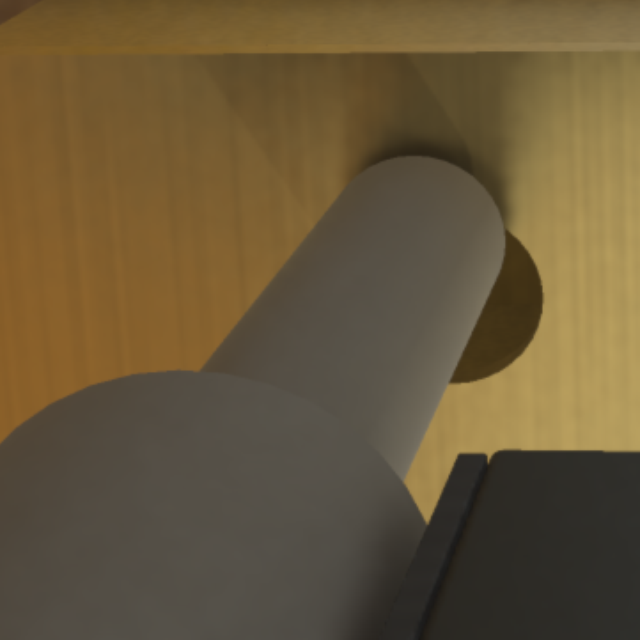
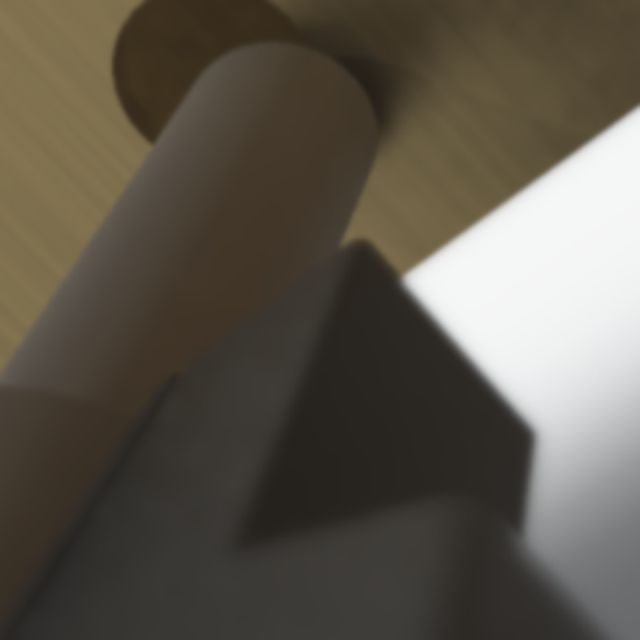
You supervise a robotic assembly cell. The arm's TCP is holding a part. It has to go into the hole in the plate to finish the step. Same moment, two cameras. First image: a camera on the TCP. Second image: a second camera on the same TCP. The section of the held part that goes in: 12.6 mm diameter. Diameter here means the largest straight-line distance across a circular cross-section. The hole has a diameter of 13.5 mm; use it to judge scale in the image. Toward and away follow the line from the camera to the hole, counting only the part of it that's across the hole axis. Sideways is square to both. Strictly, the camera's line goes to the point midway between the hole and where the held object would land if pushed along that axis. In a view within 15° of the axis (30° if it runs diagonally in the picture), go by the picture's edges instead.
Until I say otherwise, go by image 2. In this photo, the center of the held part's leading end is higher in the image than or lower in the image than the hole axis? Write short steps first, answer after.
Leading end at (281, 132), hole at (214, 77)
Gap along the axis ≈ 2.0 mm
Pushed straight in, it lands at (289, 120)
Its miss has a component of 42.3 px toward the bottom of the picture
Scale that way ≈ 14.13 px/mm
Offset = 42.3 / 14.13 = 3.0 mm
So: Lower

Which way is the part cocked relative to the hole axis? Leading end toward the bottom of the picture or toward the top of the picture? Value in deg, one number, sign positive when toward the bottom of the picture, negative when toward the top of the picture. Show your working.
Leading end at (281, 132)
30 mm back along its center line: (152, 373)
If it were straight, that would be at (134, 368)
The difference has a component of 4.8 px toward the bottom of the picture
At about 17.44 px/mm, that's 4.8 / 17.44 = 0.3 mm
Its rear end leans asin(0.3 / 30) = 1° that way, so its leading end points toward the top of the picture
So: -1

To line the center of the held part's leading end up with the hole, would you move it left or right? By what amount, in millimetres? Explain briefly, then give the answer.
Leading end at (281, 132), hole at (214, 77)
Gap along the axis ≈ 2.0 mm
Pushed straight in, it lands at (289, 120)
Its miss has a component of 70.4 px right
Scale that way ≈ 15.14 px/mm
Offset = 70.4 / 15.14 = 4.6 mm
So: 4.6 mm left
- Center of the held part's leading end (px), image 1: (416, 240)
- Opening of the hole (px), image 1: (450, 298)
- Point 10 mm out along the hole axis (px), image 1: (425, 354)
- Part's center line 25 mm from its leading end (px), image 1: (329, 382)
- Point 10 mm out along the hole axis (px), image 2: (168, 139)
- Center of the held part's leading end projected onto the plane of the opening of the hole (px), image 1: (421, 230)

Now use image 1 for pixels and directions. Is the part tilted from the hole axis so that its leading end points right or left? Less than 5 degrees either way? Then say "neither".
neither

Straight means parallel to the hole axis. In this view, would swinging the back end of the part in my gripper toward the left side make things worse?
Yes
